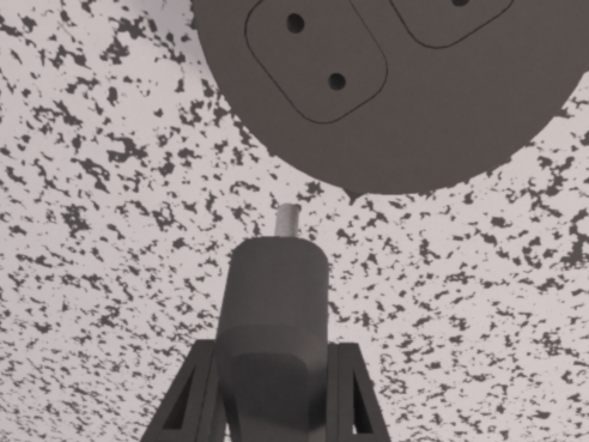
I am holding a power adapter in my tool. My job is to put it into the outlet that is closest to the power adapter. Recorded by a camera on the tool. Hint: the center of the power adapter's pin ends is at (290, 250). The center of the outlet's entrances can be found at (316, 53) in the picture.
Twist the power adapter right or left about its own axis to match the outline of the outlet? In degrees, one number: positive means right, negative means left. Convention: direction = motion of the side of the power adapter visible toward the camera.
-37.7
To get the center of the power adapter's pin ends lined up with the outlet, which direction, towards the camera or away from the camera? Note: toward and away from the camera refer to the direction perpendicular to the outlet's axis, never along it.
Towards
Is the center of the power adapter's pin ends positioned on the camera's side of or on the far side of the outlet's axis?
Far side
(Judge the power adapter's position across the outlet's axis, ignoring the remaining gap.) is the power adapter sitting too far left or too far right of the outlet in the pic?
too far right
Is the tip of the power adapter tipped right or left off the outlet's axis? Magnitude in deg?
Left, 5.3°
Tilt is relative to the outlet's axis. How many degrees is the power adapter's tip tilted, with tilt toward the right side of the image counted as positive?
-5.3°
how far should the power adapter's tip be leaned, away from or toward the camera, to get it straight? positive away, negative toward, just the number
-3.5°
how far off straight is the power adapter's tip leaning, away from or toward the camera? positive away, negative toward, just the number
+3.5°
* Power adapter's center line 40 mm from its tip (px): (275, 407)
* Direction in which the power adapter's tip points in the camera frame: [0.02, -0.75, 0.66]
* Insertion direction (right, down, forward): [0.13, -0.77, 0.63]
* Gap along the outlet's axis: 76.2 mm
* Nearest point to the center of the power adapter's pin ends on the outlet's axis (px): (265, 226)
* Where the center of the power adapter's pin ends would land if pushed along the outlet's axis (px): (333, 75)
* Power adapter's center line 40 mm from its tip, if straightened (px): (250, 410)
